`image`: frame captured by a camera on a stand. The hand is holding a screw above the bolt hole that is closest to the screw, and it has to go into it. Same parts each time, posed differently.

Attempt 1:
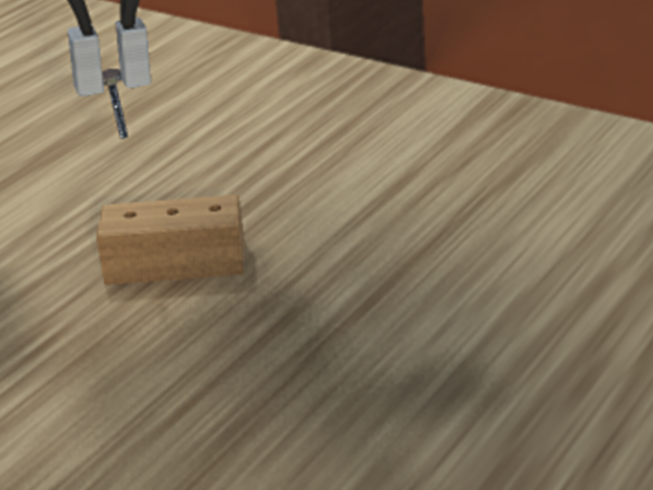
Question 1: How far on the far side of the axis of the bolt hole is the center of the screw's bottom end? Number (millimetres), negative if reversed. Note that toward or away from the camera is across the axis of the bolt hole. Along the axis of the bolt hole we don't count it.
0
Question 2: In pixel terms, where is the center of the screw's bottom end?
[124, 136]
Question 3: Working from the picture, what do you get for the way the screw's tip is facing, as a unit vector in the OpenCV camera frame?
[0.17, 0.88, 0.44]

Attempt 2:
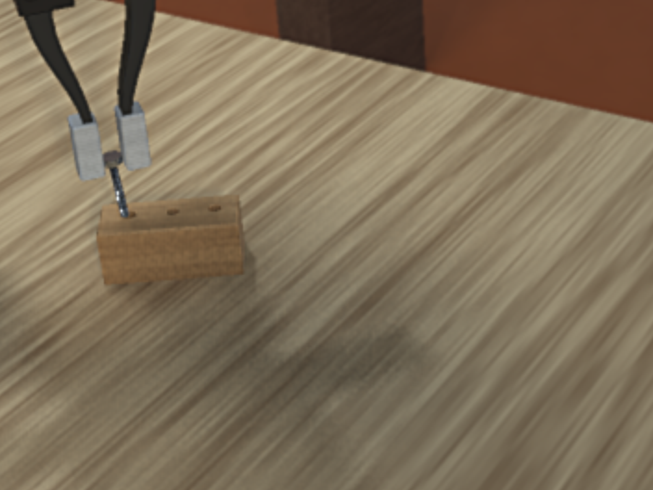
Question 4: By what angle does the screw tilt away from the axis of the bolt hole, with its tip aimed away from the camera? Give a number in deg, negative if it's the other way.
0
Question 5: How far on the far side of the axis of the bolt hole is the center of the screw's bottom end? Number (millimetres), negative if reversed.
0
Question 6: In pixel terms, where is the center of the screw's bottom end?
[125, 215]
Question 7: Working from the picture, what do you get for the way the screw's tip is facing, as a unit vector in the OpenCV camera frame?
[0.17, 0.87, 0.46]

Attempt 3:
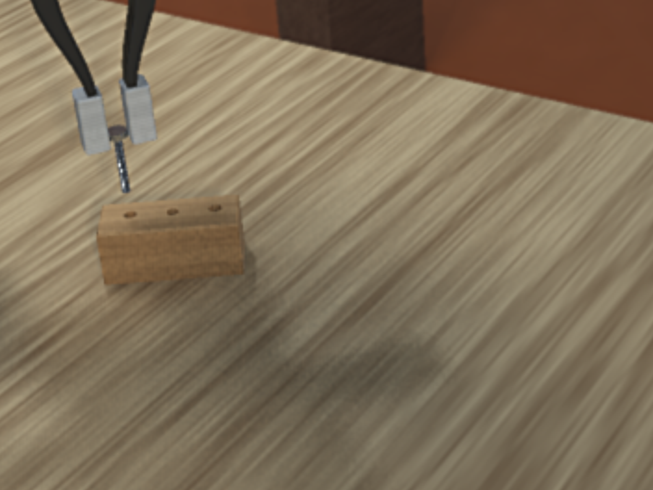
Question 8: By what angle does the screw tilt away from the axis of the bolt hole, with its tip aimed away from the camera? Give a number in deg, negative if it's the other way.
0
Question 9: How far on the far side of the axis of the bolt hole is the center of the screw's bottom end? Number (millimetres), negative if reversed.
0
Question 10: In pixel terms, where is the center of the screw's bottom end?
[126, 191]
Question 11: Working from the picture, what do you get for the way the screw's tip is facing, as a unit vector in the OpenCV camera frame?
[0.11, 0.89, 0.45]

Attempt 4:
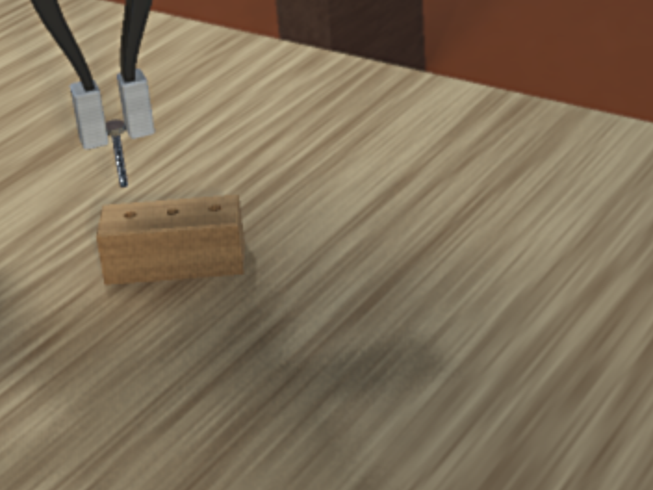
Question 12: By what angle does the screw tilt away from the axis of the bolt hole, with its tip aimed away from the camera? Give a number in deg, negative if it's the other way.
0
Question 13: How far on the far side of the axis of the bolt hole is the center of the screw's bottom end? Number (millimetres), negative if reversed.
+2
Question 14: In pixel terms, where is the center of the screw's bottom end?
[124, 185]
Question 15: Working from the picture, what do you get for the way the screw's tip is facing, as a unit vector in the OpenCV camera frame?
[0.11, 0.89, 0.45]
